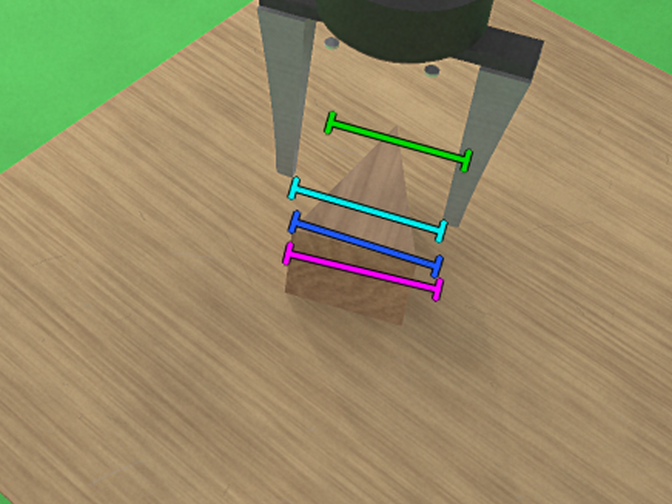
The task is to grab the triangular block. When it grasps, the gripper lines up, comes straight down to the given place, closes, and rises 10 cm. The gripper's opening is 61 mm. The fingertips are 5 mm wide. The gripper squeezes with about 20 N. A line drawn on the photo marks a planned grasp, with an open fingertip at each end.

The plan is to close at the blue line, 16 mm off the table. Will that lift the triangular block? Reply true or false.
true
